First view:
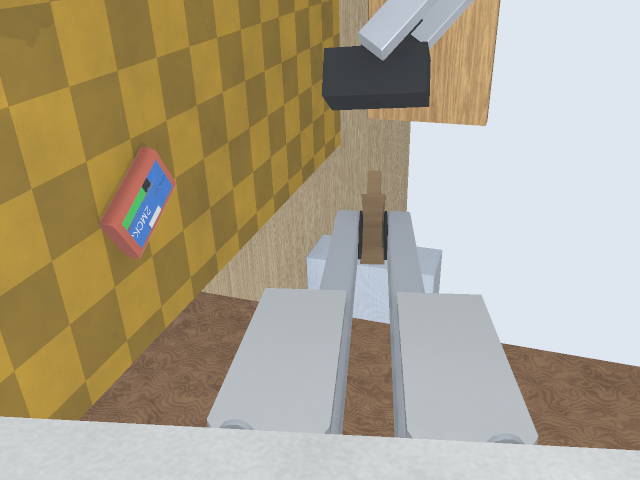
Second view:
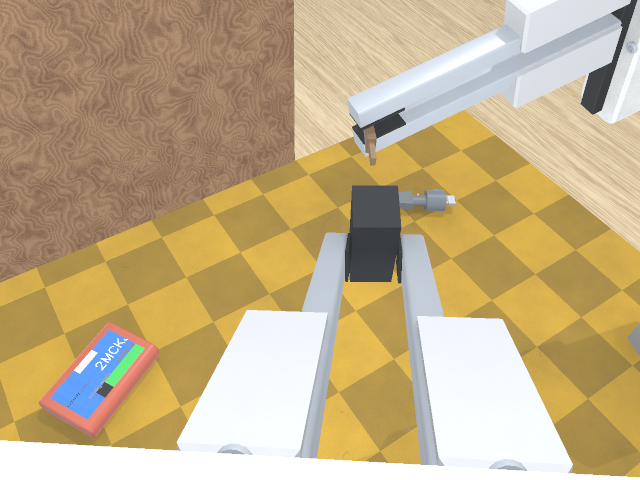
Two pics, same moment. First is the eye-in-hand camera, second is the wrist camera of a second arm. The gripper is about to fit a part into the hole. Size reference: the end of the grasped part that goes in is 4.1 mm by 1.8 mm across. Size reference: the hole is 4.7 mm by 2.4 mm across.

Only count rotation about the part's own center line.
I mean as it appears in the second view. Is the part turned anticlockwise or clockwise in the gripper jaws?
Clockwise

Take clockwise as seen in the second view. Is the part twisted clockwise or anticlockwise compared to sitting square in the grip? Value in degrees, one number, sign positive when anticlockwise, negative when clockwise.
-10.9

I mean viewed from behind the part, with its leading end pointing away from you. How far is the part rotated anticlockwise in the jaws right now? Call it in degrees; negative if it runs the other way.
10.9
